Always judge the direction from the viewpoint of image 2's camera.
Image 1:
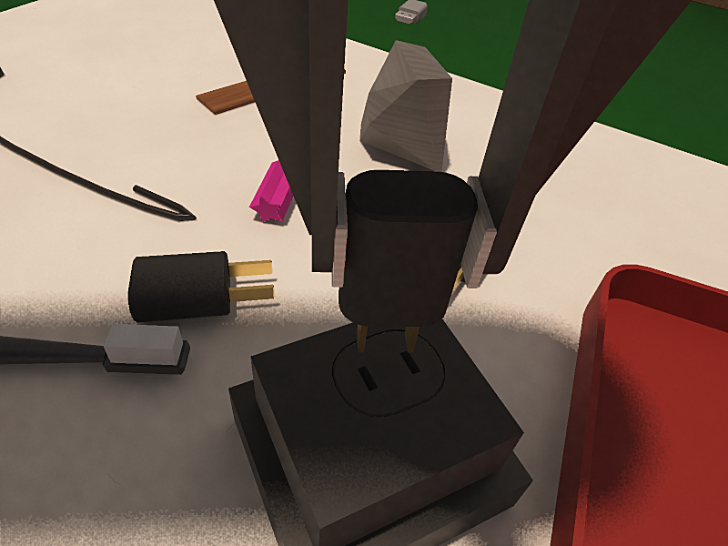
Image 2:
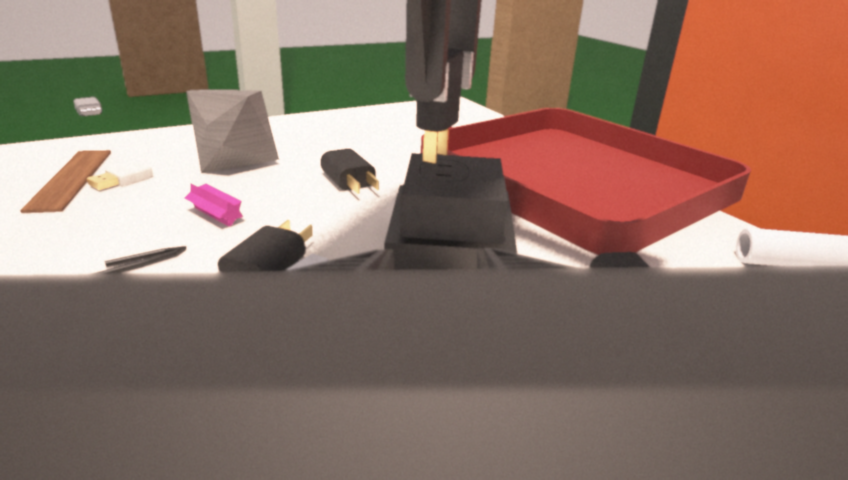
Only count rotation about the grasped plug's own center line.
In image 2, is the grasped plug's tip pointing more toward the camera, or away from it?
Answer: away
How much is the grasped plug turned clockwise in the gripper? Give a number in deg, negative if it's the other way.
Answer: 0
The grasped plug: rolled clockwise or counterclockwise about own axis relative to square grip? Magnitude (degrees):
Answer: 0 degrees
